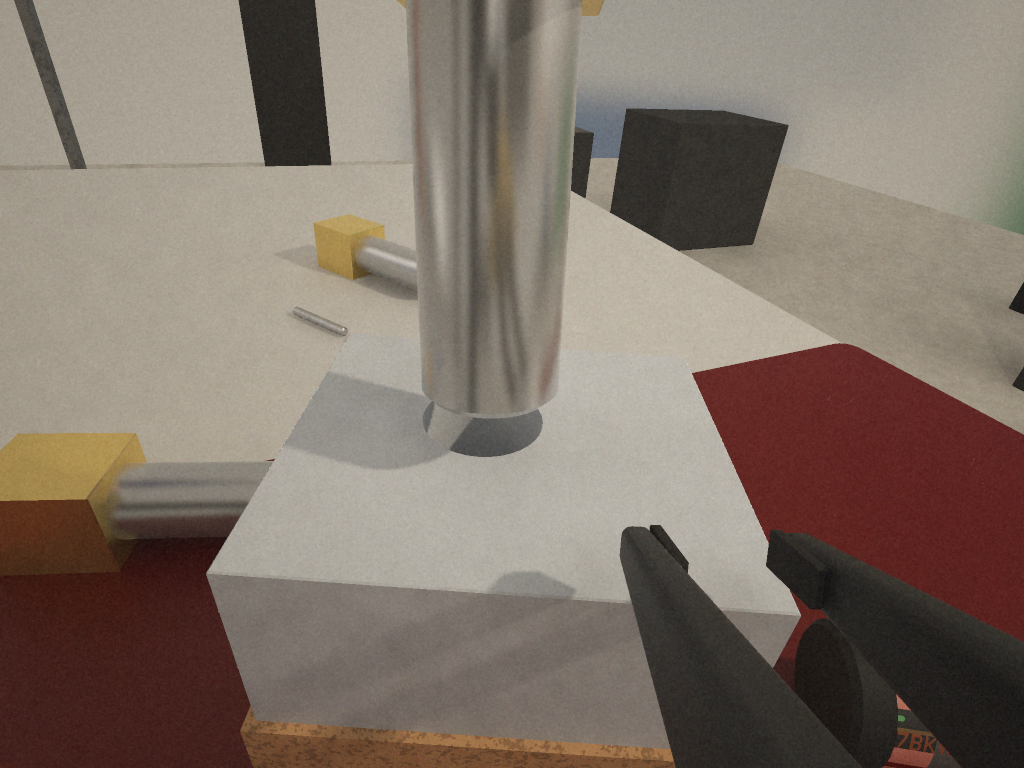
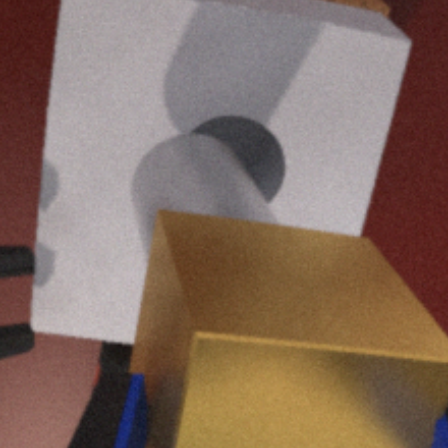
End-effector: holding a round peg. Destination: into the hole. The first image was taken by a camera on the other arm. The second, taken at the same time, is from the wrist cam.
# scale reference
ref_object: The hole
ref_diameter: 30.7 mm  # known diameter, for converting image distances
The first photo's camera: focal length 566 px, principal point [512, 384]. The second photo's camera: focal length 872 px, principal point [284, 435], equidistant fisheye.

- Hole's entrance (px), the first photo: [483, 418]
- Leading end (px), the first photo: [490, 392]
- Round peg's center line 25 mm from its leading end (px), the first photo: [491, 282]
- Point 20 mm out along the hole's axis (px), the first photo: [486, 350]
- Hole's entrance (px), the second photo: [230, 168]
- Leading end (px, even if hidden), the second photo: [188, 187]
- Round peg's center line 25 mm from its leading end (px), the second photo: [202, 220]
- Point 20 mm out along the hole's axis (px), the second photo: [231, 192]
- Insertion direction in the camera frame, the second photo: [-0.06, -0.59, 0.80]
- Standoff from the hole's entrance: 15.4 mm
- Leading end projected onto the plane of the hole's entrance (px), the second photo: [190, 168]
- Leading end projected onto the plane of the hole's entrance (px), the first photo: [487, 445]

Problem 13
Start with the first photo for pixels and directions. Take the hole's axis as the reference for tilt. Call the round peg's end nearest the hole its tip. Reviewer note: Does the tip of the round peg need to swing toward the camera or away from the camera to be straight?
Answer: The tip needs to swing 9° away from the camera.

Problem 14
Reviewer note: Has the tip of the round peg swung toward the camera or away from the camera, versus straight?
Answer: The tip has swung 9° toward the camera.

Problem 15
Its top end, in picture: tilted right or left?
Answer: left

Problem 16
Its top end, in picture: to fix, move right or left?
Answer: right

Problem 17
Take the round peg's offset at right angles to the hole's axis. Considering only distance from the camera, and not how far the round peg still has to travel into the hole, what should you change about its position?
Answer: Move it farther from the camera
